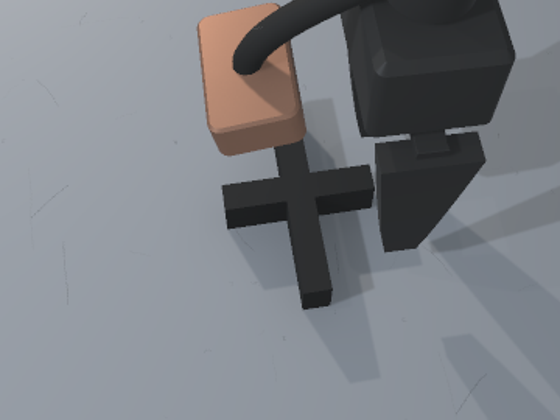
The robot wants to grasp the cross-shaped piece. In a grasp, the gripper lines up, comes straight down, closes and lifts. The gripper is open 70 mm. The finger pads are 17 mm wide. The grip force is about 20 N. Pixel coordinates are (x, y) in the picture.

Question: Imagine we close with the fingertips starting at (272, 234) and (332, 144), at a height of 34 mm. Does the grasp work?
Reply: No.
